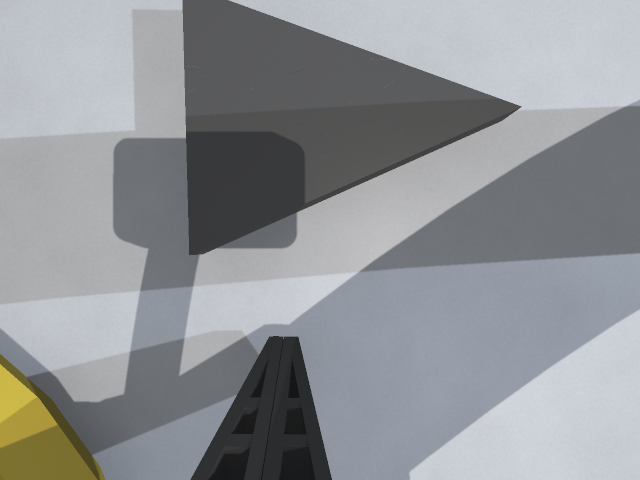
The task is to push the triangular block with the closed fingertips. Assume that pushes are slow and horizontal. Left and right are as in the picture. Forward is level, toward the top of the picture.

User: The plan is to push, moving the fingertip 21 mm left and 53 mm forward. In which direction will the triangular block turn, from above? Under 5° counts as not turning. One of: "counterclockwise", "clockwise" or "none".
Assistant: clockwise

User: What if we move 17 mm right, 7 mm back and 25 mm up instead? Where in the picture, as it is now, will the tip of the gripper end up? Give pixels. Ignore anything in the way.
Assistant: [349, 423]
